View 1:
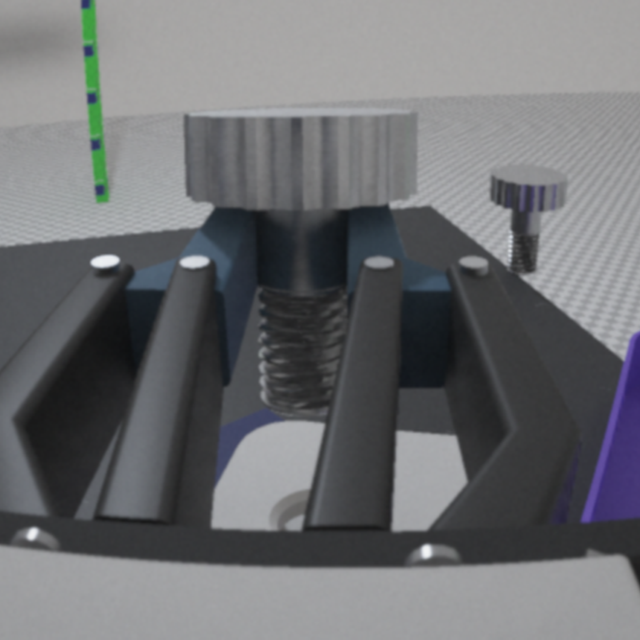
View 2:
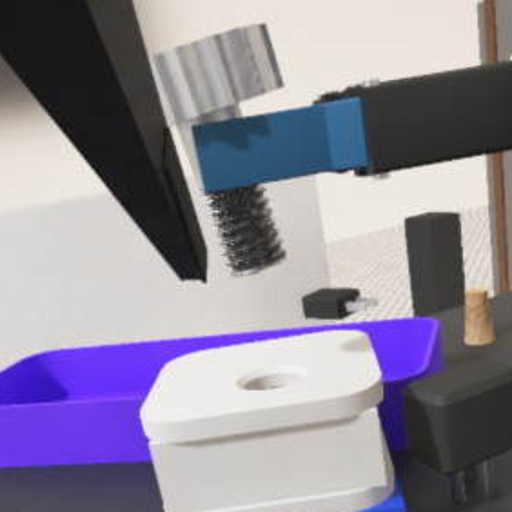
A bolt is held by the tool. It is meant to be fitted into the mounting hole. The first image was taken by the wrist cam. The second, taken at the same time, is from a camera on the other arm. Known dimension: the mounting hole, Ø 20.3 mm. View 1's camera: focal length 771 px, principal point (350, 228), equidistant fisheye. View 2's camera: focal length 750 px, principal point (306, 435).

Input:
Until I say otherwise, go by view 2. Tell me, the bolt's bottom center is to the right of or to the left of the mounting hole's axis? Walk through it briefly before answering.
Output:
Bottom at (259, 267), mounting hole at (271, 377)
Gap along the axis ≈ 37.1 mm
Pushed straight in, it lands at (278, 377)
Its miss has a component of 7.4 px to the right
Scale that way ≈ 2.98 px/mm
Offset = 7.4 / 2.98 = 2.5 mm
Answer: Right

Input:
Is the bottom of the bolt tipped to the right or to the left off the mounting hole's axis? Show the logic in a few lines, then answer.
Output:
Bottom at (259, 267)
50 mm back along its center line: (202, 101)
If it were straight, that would be at (228, 94)
The difference has a component of 26.5 px to the left
At about 3.46 px/mm, that's 26.5 / 3.46 = 7.7 mm
Its back end leans asin(7.7 / 50) = 9° that way, so its bottom points to the right
Answer: Right

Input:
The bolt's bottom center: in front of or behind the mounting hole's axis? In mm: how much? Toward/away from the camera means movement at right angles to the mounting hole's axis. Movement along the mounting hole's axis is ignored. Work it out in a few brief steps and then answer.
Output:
View 2: bottom at (259, 267), mounting hole at (271, 377)
View 1: bottom at (305, 399), mounting hole at (317, 518)
Let g be the gap along the axis, d the offset away from view 2's camera, and s the offset to the right in view 2
s ≈ 2.5 mm
In view 2 it looks 34.8 mm out along the axis: 0.95 g + 0.31 d = 34.8
In view 1 it looks -1.9 mm across the axis (right is positive): 0.99 d - 0.16 s = -1.9
Solving: g = 37.1 mm, d = -1.5 mm
Answer: 1.5 mm in front

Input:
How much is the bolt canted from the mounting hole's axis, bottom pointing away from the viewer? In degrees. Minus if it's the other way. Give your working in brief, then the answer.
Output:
If it were straight, the bolt would be seen about 80° from end-on
It's seen about 79° from end-on
Its back end leans 80 - 79 = 1° toward the viewer, so its bottom points away from the viewer
Answer: 1
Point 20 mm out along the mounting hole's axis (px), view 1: (315, 455)
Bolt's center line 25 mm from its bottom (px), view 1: (303, 292)
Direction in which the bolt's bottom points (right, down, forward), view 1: [0.00, 0.98, 0.19]
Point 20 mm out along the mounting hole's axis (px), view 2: (260, 319)
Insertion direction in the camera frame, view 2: [0.15, 0.91, 0.38]
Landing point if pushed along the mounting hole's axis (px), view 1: (309, 524)

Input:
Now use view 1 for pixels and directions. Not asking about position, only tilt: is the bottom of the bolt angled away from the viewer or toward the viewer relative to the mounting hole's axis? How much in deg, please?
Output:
9 degrees toward
